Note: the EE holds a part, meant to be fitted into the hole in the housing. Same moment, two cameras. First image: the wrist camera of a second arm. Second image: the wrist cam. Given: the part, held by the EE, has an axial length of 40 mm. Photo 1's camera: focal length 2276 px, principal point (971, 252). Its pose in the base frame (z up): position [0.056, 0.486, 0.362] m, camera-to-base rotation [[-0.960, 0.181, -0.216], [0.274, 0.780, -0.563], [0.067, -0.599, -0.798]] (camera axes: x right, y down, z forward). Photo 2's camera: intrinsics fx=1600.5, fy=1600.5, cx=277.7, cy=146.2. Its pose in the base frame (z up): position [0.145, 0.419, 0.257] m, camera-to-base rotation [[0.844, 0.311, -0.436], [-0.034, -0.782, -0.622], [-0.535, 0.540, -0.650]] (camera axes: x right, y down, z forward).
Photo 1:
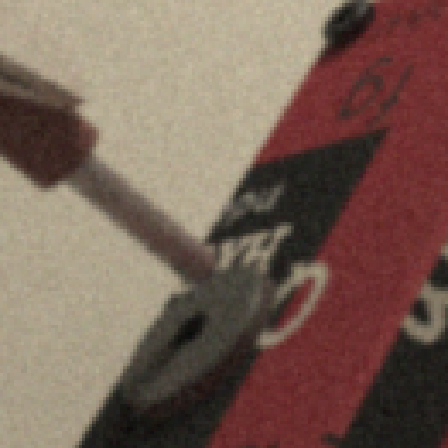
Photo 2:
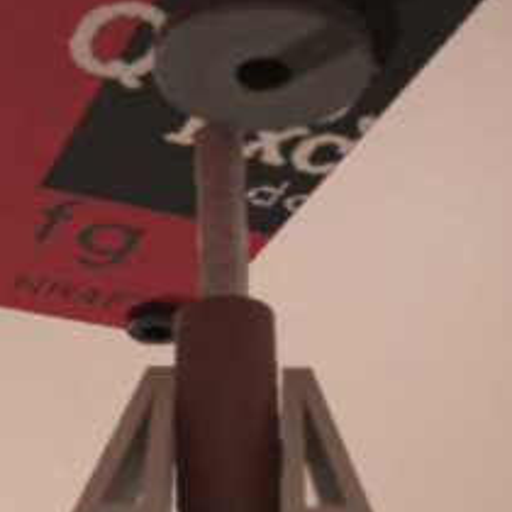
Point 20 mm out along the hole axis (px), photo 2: (266, 285)
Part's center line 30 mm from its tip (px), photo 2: (228, 462)
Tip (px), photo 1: (205, 272)
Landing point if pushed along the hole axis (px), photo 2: (219, 101)

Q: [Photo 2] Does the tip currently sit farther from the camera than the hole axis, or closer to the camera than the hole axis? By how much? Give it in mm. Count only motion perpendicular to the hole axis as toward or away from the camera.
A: Farther, 4 mm
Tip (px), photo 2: (219, 127)
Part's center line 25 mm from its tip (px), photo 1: (12, 112)

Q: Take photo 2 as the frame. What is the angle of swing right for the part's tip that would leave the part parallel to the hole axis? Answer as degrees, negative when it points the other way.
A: 1

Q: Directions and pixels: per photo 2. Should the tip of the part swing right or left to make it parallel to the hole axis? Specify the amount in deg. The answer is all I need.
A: Right, 1°

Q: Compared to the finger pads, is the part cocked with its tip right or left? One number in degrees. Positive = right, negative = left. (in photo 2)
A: -3

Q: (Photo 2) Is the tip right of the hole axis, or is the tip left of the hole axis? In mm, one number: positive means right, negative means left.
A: -4

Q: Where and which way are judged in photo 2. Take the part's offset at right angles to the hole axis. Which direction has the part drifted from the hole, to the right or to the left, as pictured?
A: It has drifted to the left.
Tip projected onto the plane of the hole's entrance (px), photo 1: (224, 289)
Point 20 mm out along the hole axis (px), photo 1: (40, 204)
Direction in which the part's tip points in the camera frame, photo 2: [-0.04, -0.84, 0.55]
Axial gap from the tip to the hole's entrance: 3 mm
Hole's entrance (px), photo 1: (190, 331)
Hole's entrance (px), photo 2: (263, 73)
